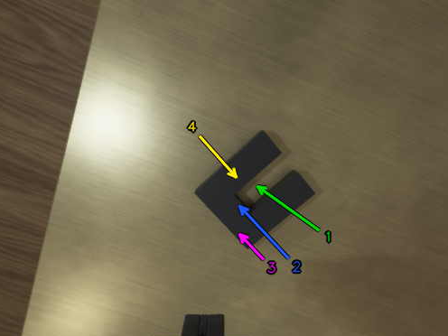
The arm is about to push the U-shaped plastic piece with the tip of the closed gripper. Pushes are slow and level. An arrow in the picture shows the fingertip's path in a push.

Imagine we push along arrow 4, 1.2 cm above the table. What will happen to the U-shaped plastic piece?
It slides along with almost no turn.
